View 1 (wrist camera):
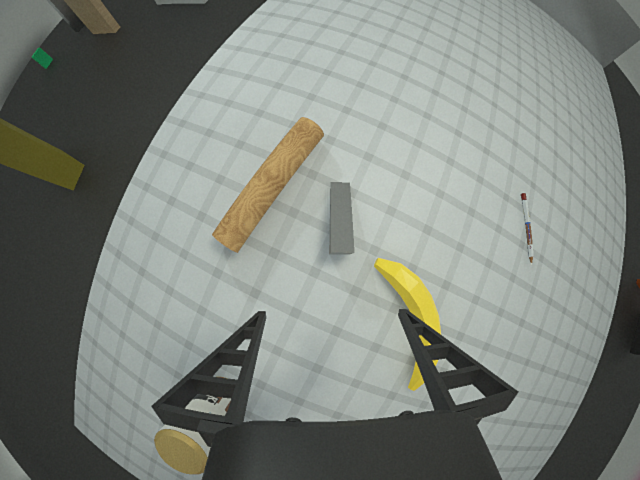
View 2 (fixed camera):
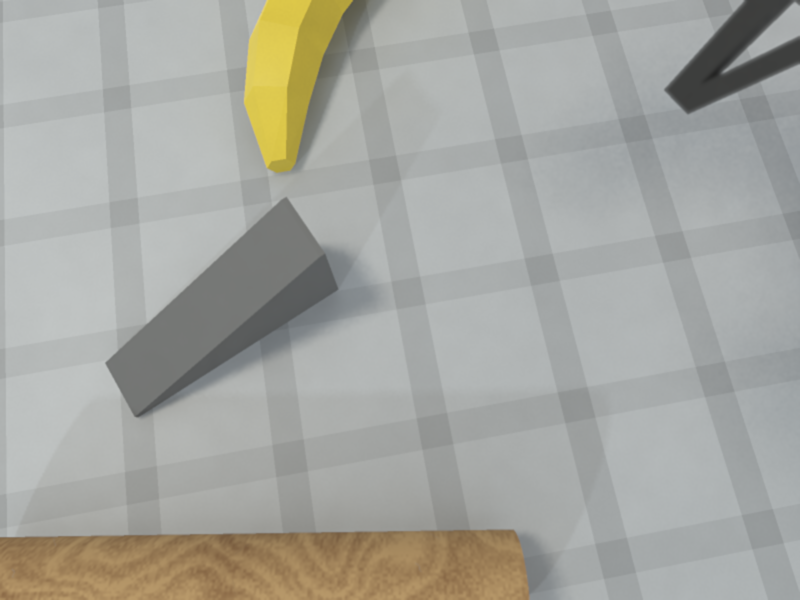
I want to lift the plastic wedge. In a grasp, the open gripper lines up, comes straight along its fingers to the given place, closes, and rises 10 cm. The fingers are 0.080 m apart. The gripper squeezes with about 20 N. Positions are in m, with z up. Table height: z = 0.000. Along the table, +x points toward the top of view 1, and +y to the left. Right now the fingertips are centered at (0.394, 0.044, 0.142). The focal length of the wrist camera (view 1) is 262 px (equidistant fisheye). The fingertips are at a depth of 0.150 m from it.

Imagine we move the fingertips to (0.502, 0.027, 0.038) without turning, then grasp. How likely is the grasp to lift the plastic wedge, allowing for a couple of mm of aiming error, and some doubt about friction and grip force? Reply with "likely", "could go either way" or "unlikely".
unlikely

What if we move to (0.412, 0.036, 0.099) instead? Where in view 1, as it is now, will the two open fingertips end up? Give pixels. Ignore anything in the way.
(287, 280) and (391, 278)

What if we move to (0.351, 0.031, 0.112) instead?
(293, 362) and (400, 358)

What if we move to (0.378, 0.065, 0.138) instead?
(236, 335) and (363, 336)

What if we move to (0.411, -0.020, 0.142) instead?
(373, 285) and (483, 279)
